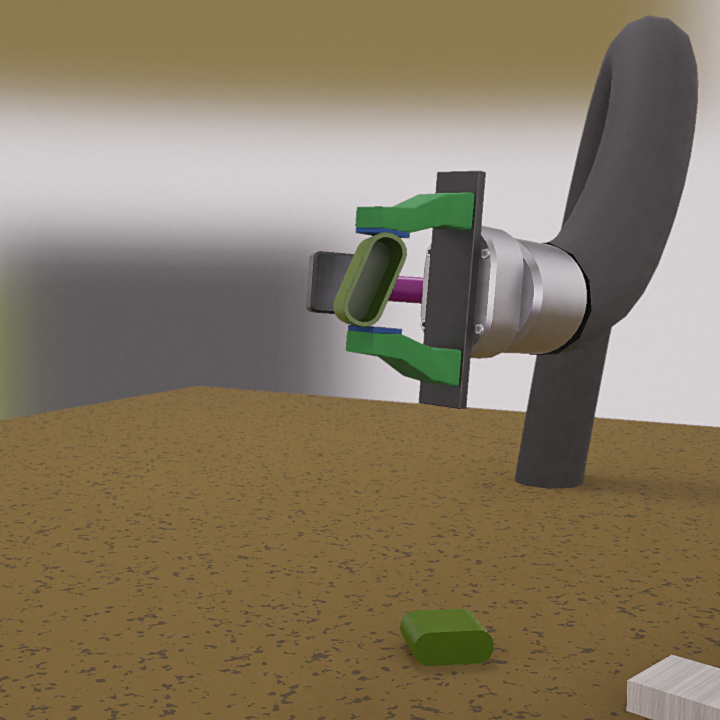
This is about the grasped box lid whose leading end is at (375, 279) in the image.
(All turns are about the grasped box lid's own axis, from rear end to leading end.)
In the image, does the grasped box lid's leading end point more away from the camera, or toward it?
toward

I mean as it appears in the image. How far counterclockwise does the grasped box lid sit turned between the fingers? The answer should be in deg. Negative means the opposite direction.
-19

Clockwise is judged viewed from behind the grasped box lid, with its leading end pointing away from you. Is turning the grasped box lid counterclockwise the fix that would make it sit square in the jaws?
no
